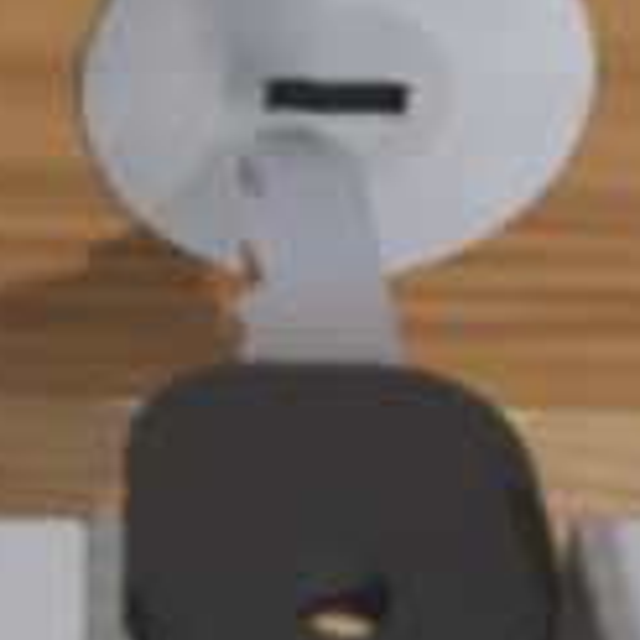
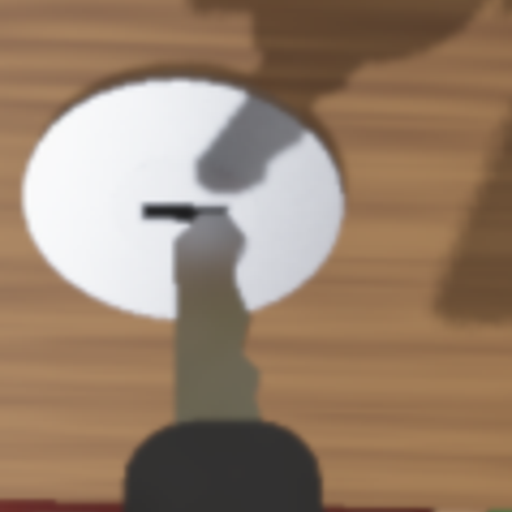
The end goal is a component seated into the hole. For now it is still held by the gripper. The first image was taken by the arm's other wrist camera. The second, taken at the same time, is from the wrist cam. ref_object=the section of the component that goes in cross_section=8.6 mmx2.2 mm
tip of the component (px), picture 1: (287, 142)
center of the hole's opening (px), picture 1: (336, 96)
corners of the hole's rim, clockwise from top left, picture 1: (266, 77), (411, 82), (405, 115), (263, 111)
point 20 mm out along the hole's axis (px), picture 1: (377, 337)
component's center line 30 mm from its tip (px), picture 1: (326, 487)
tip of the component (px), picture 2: (215, 219)
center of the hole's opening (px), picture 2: (184, 212)
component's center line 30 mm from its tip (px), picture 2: (222, 494)
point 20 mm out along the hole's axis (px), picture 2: (179, 367)
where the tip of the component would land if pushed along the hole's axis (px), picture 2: (216, 200)
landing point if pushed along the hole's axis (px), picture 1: (283, 116)

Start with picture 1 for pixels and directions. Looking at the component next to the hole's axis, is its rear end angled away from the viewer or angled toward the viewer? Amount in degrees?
toward, 10°

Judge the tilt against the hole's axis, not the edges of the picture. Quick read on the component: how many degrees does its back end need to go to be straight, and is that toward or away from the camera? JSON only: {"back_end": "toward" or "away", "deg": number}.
{"back_end": "away", "deg": 10}

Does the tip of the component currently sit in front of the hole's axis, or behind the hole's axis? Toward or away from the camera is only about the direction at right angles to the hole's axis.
behind

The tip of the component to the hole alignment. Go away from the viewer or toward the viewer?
toward

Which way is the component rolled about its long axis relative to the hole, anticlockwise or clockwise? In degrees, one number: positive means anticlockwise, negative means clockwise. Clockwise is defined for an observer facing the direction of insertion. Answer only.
2

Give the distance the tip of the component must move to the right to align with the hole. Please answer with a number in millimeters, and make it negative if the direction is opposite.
3

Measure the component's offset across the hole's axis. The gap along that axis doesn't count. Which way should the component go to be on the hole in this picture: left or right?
right

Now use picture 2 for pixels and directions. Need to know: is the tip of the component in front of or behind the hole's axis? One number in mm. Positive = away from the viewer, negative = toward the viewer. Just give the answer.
-2

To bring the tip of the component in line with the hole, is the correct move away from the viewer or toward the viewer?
away
